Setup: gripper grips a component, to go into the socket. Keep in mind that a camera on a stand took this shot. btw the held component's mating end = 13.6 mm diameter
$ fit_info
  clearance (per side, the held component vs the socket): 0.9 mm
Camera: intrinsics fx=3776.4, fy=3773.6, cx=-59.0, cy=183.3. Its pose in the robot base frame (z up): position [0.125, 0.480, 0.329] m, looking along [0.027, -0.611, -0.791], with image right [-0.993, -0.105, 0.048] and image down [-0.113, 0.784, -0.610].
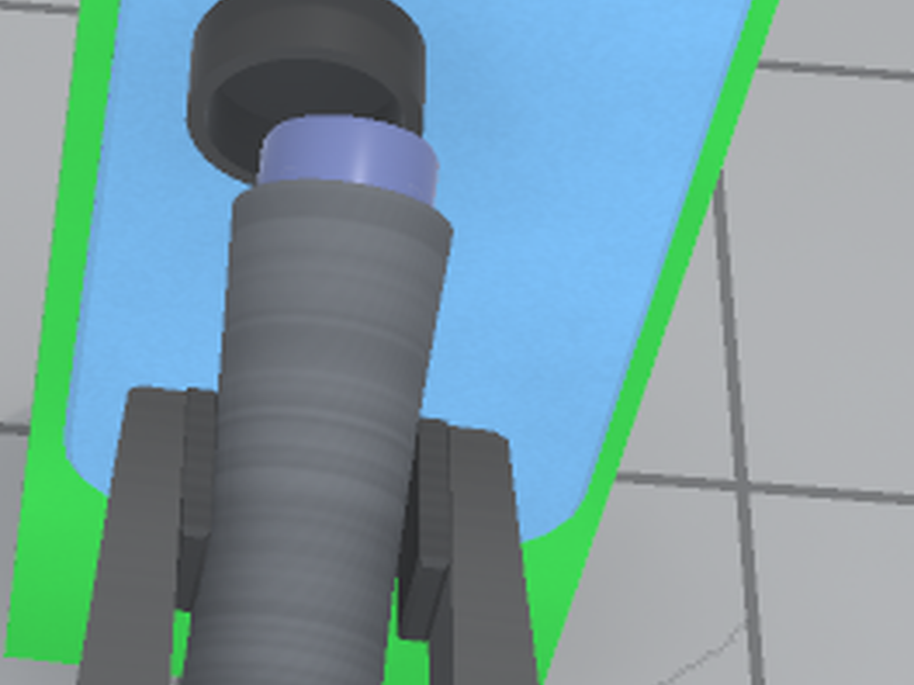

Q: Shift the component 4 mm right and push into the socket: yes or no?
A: No. That move goes the wrong way. Swing the component's tail end 4 degrees right and 17 degrees toward the camera, pivoting on its leading end. Move the component 4 mm left. Then slide it straight in.
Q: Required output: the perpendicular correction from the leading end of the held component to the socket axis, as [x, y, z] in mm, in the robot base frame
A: [3.7, 0.0, -0.2]
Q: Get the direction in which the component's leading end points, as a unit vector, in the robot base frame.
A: [-0.04, -0.95, 0.30]
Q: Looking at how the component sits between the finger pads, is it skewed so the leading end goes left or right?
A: Right
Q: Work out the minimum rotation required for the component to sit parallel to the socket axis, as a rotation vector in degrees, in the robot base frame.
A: [17, 0, 3]
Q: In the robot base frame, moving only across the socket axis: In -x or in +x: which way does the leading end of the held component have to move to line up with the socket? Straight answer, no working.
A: +x
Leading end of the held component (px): (351, 148)
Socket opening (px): (304, 122)
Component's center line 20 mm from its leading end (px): (319, 394)
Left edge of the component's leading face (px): (268, 138)
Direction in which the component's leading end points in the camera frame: [0.16, -0.93, 0.34]
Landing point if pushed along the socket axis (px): (352, 127)
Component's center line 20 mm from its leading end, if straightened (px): (340, 360)
